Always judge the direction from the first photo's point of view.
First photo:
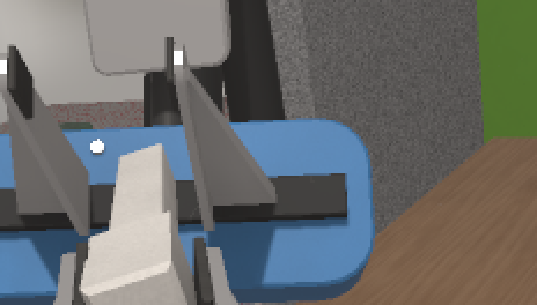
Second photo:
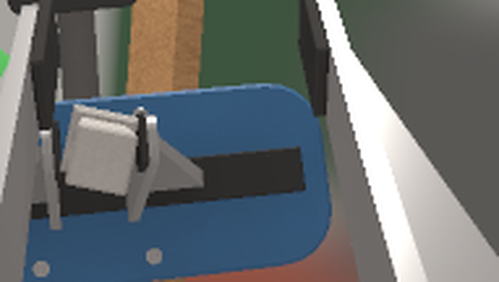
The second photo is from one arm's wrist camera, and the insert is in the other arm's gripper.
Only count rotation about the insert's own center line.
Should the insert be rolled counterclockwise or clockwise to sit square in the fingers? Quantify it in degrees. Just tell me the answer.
Clockwise, 17°
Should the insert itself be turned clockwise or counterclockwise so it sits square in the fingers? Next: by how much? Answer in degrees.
Clockwise, 17°
